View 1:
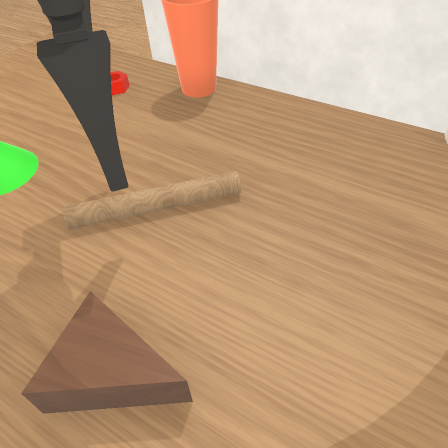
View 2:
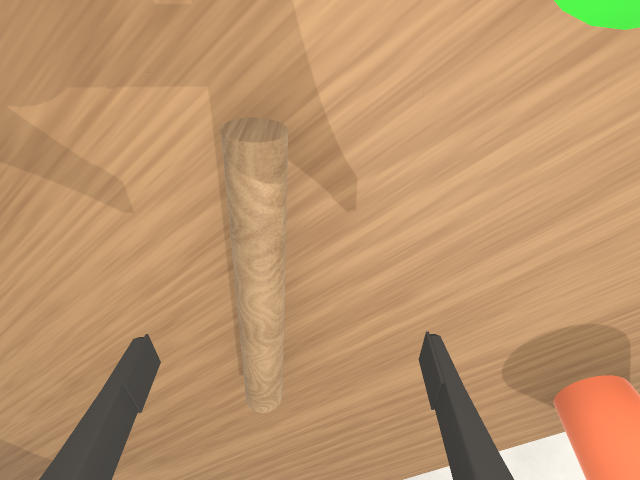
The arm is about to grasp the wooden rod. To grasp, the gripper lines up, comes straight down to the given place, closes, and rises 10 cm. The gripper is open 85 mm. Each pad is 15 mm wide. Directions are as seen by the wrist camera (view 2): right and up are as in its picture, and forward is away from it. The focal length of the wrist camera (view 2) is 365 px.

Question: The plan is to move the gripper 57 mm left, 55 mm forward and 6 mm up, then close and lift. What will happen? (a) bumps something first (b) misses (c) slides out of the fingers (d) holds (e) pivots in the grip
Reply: a
